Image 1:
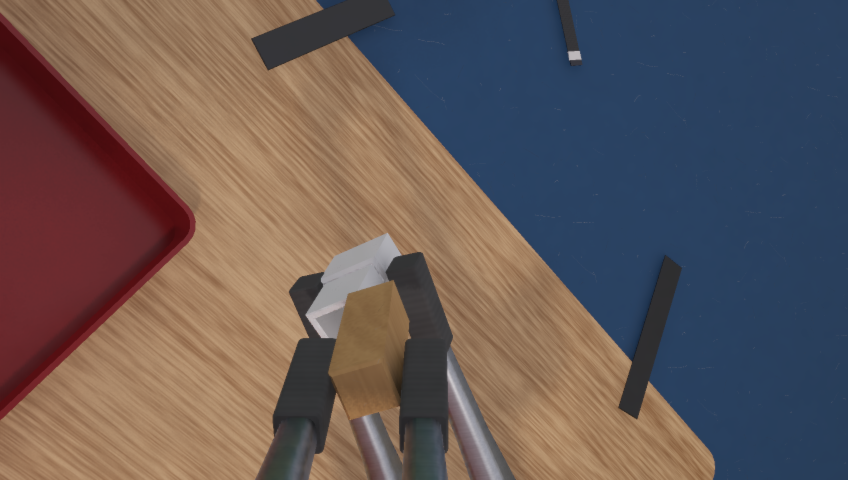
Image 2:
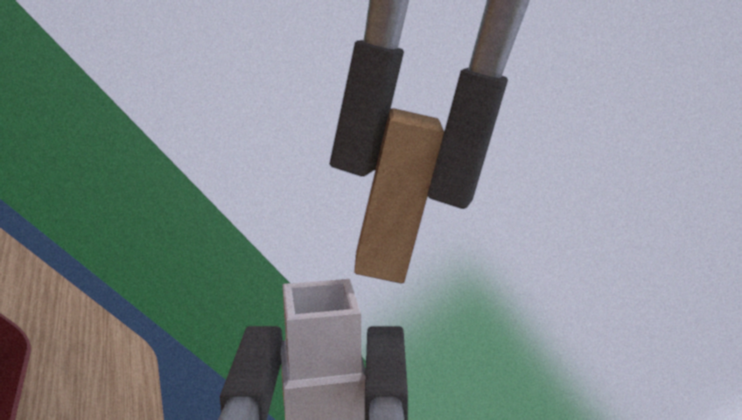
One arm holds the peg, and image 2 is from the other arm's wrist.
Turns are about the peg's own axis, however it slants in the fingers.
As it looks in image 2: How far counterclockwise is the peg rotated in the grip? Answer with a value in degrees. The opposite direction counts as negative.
18

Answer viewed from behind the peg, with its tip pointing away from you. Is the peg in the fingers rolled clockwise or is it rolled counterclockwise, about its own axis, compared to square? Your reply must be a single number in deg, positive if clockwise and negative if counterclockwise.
-18
